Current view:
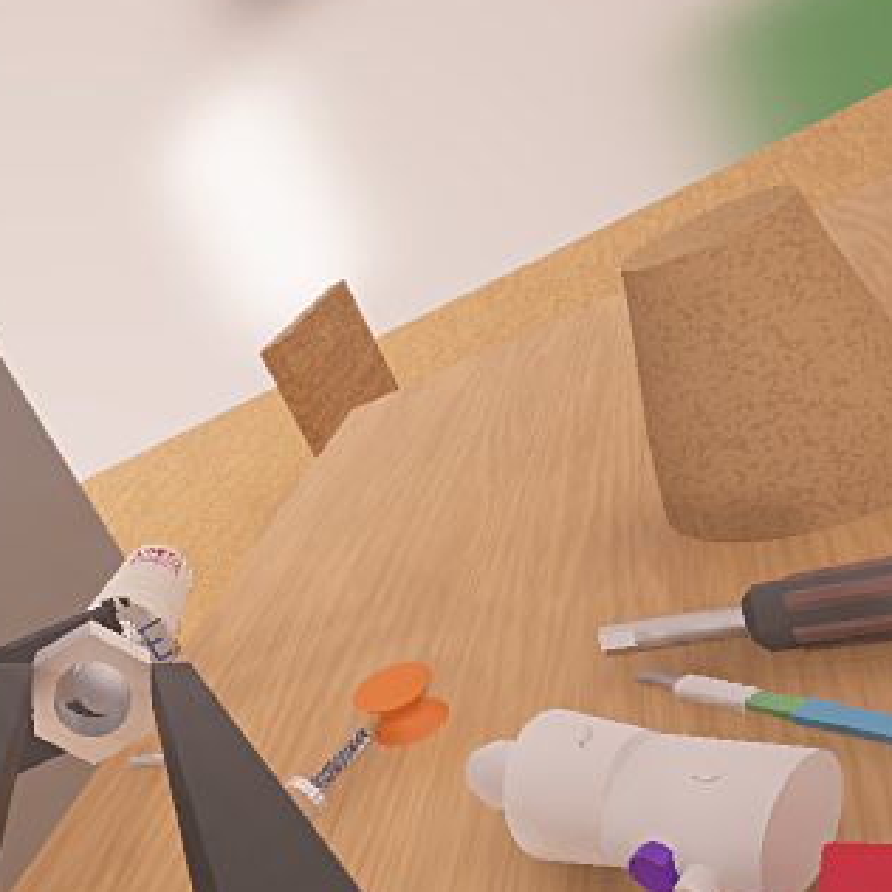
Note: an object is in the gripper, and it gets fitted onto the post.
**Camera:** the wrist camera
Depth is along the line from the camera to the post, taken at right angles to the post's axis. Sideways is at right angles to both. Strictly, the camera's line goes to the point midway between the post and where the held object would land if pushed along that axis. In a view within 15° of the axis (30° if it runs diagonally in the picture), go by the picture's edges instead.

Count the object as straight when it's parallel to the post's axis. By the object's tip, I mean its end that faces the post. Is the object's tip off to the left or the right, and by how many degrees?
The left, 7.1°
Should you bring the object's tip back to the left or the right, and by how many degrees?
The right, 7.1°
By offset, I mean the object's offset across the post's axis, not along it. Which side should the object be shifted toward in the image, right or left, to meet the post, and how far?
Right, 1.6 mm
